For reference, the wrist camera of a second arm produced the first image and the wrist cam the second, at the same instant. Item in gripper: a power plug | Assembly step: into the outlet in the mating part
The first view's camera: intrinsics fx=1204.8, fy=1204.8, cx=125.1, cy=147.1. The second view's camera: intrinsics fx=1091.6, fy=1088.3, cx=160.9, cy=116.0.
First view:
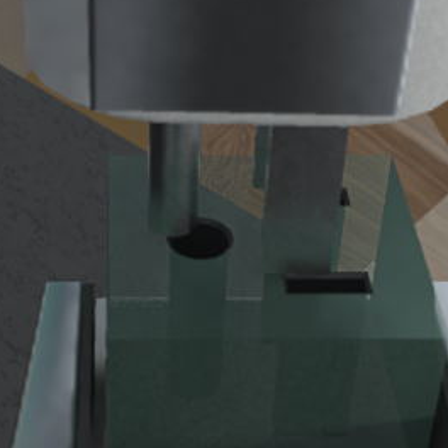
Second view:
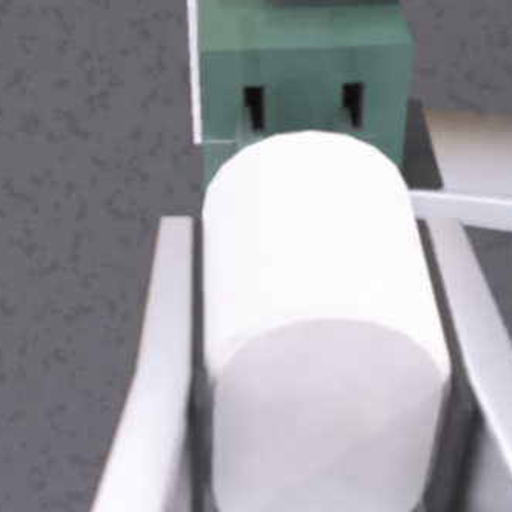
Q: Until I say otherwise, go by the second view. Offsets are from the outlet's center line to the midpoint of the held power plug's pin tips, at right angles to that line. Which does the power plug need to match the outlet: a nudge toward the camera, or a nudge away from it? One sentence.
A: It needs a nudge toward the camera.

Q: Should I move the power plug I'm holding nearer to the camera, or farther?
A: I should move it nearer.

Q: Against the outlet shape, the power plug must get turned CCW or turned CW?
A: CCW
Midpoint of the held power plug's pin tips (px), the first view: (234, 225)
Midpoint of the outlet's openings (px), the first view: (262, 237)
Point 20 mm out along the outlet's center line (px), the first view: (278, 53)
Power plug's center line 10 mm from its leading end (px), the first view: (240, 139)
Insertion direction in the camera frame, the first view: [0.00, 0.82, 0.57]
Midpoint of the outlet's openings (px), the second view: (302, 139)
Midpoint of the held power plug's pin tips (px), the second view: (289, 156)
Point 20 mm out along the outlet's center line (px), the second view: (315, 241)
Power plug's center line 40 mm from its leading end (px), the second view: (316, 390)
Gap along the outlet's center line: 0 mm
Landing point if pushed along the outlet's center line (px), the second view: (289, 155)
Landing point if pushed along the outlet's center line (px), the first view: (234, 227)
